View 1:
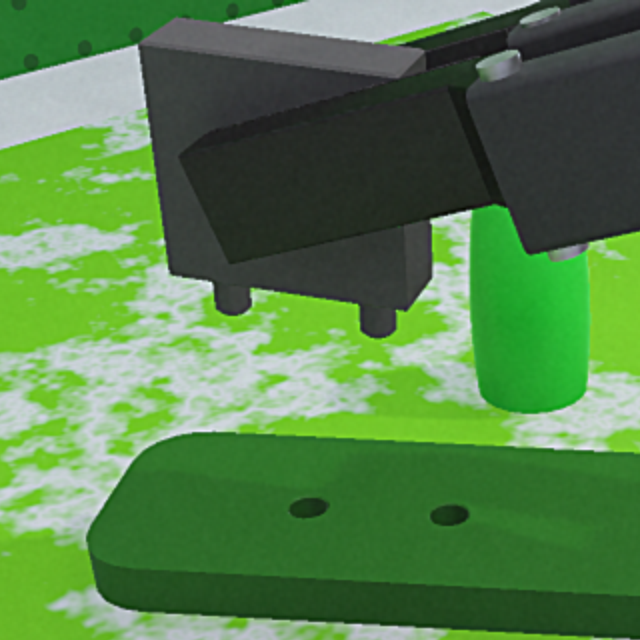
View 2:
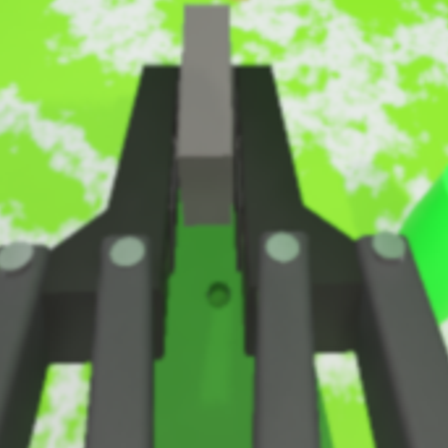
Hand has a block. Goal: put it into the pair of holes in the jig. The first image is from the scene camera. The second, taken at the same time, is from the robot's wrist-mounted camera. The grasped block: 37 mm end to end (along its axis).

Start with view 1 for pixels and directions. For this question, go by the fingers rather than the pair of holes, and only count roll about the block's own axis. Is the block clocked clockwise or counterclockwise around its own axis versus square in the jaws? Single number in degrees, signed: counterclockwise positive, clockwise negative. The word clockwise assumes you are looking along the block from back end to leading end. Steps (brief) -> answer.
Across its leading end, its midline runs from [217, 307] to [395, 334]
Square in the fingers, that would run from [217, 307] to [395, 334]
So it's rolled about 0°
Final answer: 0
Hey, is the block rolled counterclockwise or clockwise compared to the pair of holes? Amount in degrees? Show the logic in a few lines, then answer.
Across its leading end, its midline runs from [217, 307] to [395, 334]
Matched to the pair of holes, that would run from [212, 313] to [399, 328]
So it's rolled about 8° clockwise
Final answer: 8° clockwise
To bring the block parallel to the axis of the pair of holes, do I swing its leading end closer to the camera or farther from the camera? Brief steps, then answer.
If it were straight, the block would be seen about 63° from end-on
It's seen about 62° from end-on
Its back end leans 63 - 62 = 1° closer to the camera, so its leading end points farther from the camera
Final answer: Closer
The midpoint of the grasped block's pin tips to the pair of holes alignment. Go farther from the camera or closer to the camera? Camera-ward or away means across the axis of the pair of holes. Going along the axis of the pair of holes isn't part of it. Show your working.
View 1: leading end at [306, 320], pair of holes at [378, 510]
View 2: leading end at [209, 161], pair of holes at [213, 248]
Let g be the gap along the axis, d the offset away from view 1's camera, and s the offset to the right in view 1
s ≈ -6.8 mm
In view 1 it looks 25.6 mm out along the axis: 0.84 g + 0.55 d + 0.01 s = 25.6
In view 2 it looks -1.1 mm across the axis (right is positive): 0.9 d + 0.43 s = -1.1
Solving: g = 29.2 mm, d = 2.0 mm
Final answer: Closer
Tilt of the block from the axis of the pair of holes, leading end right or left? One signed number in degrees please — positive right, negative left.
-2
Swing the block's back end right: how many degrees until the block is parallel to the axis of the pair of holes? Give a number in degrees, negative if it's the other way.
-2
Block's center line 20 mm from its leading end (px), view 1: [293, 178]
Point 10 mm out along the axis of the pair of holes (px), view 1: [372, 449]
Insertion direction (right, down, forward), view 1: [-0.02, 0.84, 0.55]
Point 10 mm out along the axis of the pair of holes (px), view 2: [213, 231]
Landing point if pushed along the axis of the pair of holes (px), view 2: [209, 219]
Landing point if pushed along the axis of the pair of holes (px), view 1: [328, 507]
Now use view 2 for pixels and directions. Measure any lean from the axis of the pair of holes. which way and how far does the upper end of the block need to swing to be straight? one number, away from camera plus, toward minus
+2°
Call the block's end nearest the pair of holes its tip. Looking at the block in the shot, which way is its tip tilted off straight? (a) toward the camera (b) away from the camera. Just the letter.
b
